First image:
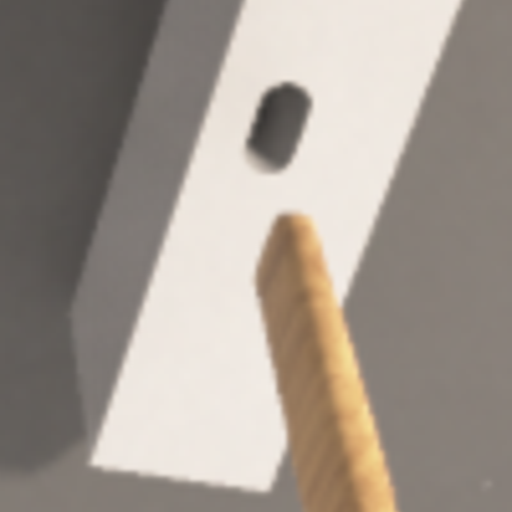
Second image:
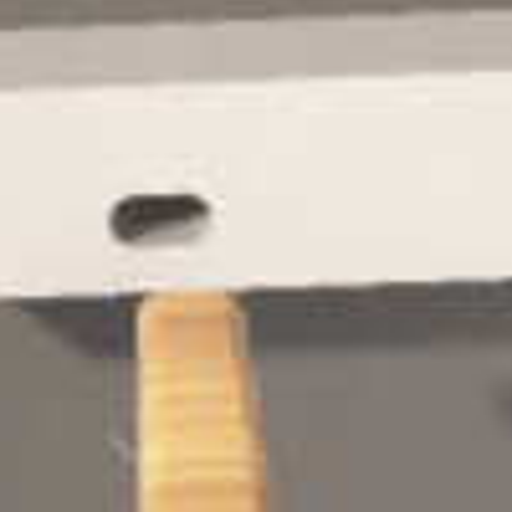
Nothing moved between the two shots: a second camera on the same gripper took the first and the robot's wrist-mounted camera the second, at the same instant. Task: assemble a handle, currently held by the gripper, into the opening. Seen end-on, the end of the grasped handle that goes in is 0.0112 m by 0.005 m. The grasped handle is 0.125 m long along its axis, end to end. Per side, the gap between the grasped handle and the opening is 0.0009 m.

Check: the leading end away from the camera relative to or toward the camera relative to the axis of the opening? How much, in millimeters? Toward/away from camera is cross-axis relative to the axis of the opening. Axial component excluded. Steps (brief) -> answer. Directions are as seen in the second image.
The second image: leading end at (189, 301), opening at (161, 220)
The first image: leading end at (280, 236), opening at (277, 129)
Let g be the gap along the axis, d the offset away from the second image's camera, and s the offset to the right in the second image
s ≈ 3.9 mm
In the second image it looks 8.6 mm out along the axis: 0.29 g + 0.96 d - 0.03 s = 8.6
In the first image it looks 11.6 mm out along the axis: 0.47 g - 0.61 d + 0.64 s = 11.6
Solving: g = 22.4 mm, d = 2.3 mm
So: away, 2.3 mm
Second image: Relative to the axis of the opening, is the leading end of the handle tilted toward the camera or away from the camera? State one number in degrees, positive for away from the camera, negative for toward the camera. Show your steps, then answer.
If it were straight, the handle would be seen about 20° from end-on
It's seen about 22° from end-on
Its back end leans 22 - 20 = 2° away from the camera, so its leading end points toward the camera
So: -2
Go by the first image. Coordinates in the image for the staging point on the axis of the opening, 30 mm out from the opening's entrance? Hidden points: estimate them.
(324, 247)
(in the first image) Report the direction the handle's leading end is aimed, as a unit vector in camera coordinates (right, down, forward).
[-0.18, -0.52, 0.83]
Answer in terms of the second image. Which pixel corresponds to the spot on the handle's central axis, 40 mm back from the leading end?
(203, 467)
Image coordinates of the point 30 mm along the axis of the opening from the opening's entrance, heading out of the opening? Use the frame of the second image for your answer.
(153, 303)
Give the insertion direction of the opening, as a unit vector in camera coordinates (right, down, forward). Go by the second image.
[-0.01, -0.37, 0.93]
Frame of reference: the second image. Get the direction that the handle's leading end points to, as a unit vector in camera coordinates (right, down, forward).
[-0.05, -0.40, 0.91]
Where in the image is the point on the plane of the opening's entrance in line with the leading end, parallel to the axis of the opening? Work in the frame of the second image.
(191, 239)
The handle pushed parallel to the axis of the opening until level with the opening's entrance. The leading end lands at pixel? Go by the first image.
(249, 149)
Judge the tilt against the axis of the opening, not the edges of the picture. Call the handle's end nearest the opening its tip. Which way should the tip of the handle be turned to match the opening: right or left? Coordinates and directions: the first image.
Left
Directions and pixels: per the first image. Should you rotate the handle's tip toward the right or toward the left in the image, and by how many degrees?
Toward the left, 3°
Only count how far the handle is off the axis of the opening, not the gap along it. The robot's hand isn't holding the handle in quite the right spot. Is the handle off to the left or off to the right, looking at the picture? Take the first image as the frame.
It's off to the left.
